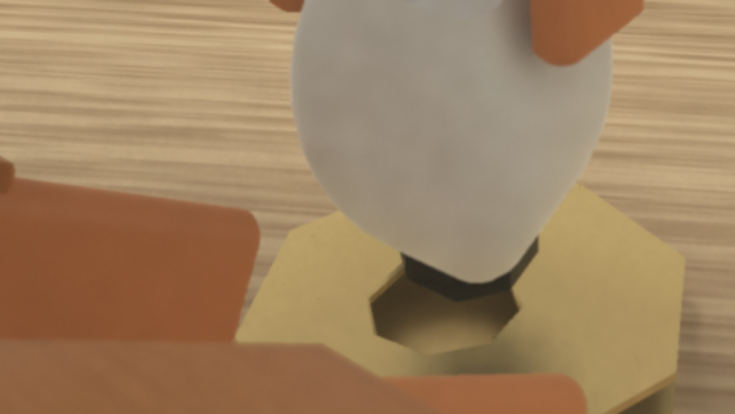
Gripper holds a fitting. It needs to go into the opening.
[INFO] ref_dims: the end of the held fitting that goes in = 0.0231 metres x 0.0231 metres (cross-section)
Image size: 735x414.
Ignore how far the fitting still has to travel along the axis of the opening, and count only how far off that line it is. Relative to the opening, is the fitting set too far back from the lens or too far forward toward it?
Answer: Too far forward toward the lens, 2 mm.
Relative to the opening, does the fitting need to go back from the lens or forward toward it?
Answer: Back from the lens, 2 mm.
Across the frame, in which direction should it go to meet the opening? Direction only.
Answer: left
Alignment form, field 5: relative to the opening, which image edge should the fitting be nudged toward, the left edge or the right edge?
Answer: Left edge
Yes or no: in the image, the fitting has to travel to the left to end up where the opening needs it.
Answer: Yes
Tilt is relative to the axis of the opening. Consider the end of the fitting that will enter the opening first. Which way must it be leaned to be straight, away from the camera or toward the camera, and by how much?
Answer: Toward the camera, 14°
